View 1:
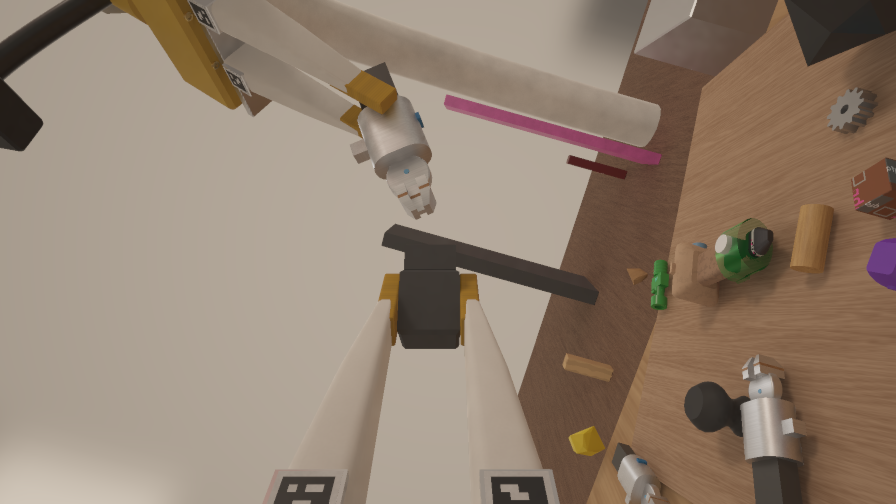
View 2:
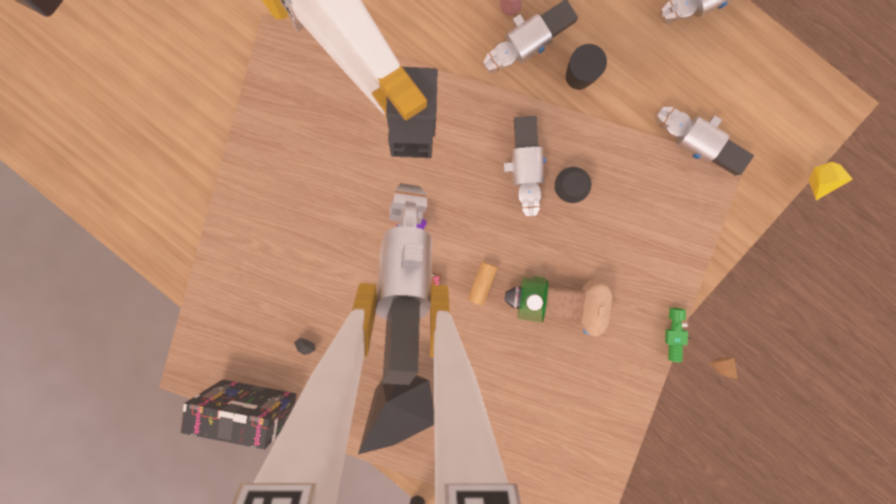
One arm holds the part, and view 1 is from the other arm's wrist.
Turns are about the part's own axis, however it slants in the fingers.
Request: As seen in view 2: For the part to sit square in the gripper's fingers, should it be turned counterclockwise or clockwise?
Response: Counterclockwise
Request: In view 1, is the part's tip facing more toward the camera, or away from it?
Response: Toward
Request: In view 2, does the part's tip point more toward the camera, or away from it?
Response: Away
